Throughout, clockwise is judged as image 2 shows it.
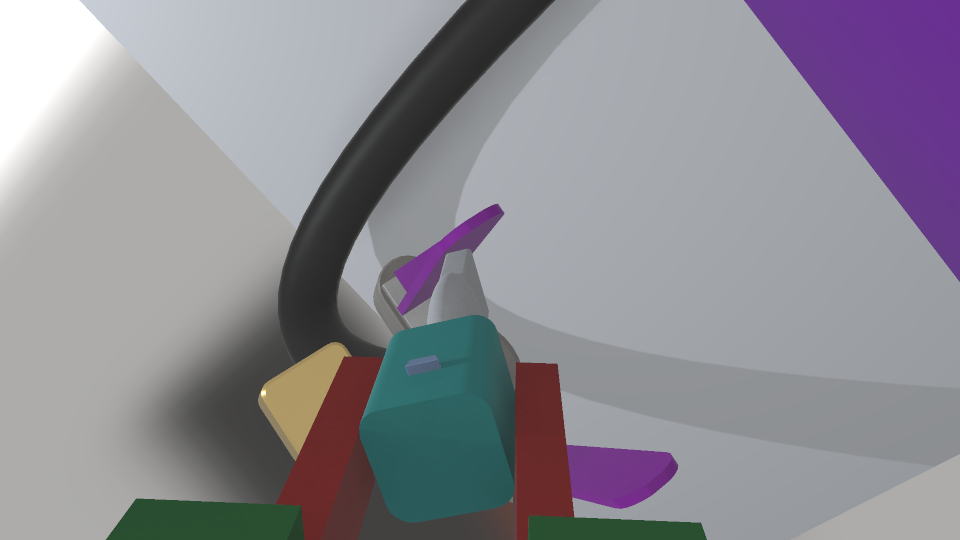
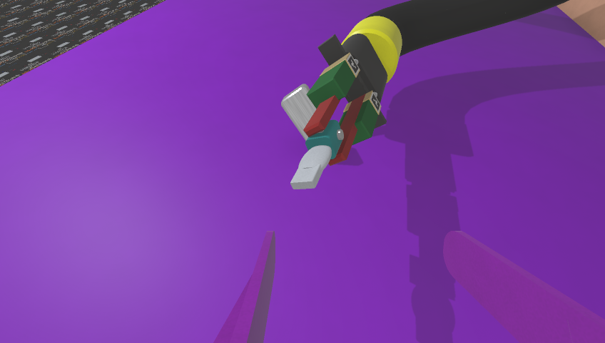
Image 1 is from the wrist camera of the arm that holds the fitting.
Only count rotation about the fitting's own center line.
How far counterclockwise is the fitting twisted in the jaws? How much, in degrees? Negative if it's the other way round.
-16

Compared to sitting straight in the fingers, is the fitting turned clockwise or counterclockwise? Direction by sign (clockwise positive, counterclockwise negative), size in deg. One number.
16

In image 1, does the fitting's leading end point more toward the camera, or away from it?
Away
